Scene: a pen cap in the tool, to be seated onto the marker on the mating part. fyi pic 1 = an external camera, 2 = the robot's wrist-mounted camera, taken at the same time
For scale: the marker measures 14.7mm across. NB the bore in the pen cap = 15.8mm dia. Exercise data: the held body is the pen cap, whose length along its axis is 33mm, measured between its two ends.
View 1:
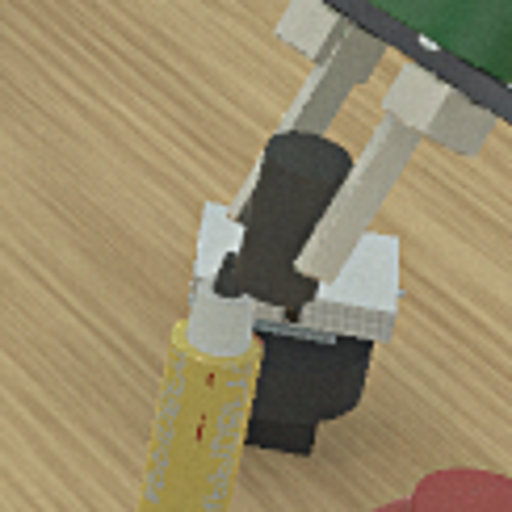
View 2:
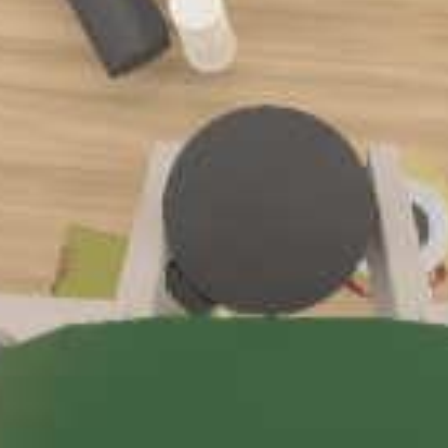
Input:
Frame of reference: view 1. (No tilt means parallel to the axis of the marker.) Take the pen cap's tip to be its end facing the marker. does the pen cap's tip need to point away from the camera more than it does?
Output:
no
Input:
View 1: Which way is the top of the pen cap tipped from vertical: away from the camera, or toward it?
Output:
toward
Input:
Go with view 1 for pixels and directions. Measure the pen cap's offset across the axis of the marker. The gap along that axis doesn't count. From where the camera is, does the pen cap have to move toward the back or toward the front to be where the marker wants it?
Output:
back
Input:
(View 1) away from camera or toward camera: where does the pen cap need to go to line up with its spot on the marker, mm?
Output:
away from camera, 11.7 mm
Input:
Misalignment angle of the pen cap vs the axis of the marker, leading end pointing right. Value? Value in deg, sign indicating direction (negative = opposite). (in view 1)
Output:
-2.5
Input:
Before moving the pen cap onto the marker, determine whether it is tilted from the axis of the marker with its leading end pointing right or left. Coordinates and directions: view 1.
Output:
left
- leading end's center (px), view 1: (275, 283)
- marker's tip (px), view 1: (234, 257)
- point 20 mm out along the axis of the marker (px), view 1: (250, 179)
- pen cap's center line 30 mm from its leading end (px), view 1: (306, 167)
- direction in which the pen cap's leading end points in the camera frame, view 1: [-0.20, 0.85, 0.49]
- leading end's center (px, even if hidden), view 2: (284, 214)
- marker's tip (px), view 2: (410, 227)
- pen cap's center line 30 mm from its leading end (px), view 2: (269, 211)
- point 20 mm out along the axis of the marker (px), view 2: (433, 226)
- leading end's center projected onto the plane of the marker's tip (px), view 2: (284, 214)
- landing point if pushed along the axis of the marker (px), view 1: (273, 292)
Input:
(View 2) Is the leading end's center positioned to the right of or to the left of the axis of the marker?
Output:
left
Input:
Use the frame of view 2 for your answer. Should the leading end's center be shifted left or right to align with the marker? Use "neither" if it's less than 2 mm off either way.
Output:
right
